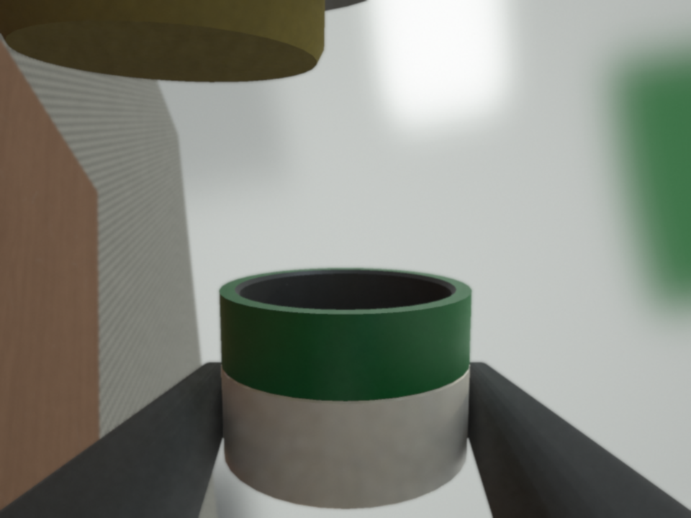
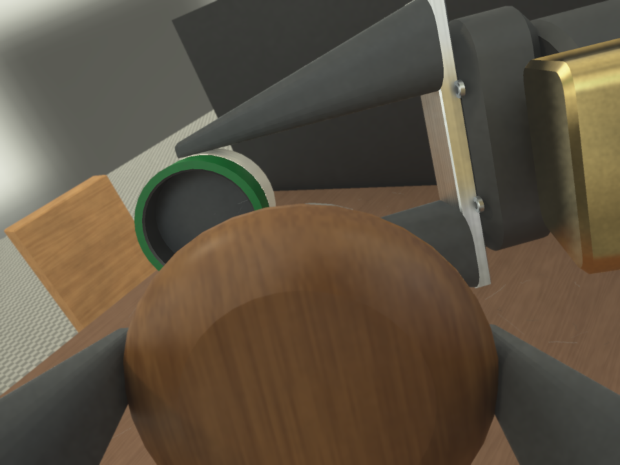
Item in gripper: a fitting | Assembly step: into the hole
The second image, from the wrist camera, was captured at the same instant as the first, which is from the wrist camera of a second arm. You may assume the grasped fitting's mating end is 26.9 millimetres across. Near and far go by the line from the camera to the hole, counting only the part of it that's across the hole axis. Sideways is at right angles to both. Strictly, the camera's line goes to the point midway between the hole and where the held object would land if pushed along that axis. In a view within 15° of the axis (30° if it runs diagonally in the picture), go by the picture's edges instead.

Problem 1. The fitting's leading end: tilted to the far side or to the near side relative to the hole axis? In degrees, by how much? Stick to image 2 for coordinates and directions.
far side, 1°
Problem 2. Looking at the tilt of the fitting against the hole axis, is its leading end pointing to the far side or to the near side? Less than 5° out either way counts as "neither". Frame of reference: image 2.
neither
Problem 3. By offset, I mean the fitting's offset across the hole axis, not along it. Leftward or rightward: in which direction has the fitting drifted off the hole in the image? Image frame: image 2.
Rightward
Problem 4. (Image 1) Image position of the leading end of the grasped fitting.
(172,59)
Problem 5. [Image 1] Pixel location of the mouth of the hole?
(345,285)
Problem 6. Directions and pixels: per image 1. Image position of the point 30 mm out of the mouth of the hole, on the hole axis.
(345,70)
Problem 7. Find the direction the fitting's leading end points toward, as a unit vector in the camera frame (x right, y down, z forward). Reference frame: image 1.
[-0.02, 0.99, 0.14]
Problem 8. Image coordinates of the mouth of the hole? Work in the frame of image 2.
(199,227)
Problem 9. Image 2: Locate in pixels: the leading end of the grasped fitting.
(316,294)
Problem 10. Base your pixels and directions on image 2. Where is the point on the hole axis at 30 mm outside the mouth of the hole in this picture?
(165,266)
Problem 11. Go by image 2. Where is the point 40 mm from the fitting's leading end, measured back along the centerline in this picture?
(307,398)
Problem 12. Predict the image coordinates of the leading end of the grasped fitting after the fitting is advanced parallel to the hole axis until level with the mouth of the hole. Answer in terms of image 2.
(320,255)
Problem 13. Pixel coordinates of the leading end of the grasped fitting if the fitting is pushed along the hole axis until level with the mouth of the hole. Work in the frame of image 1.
(183,342)
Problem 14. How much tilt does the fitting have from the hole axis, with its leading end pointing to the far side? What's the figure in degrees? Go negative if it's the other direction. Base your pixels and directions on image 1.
0
